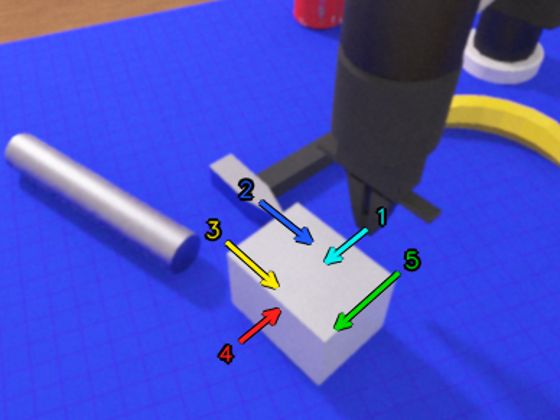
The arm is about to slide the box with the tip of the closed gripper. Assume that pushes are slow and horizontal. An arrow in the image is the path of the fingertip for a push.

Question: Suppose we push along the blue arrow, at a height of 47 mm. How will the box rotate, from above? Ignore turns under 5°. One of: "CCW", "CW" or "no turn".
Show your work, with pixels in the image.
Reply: The push goes from [261, 202] to [309, 241].
In the image, it goes mostly right.
The center of mass is at [307, 291]. Projected to the push's height, it's at [308, 281].
The push's line passes above the center of mass.
Pushing right, above the center of mass, turns it clockwise.
Answer: CW
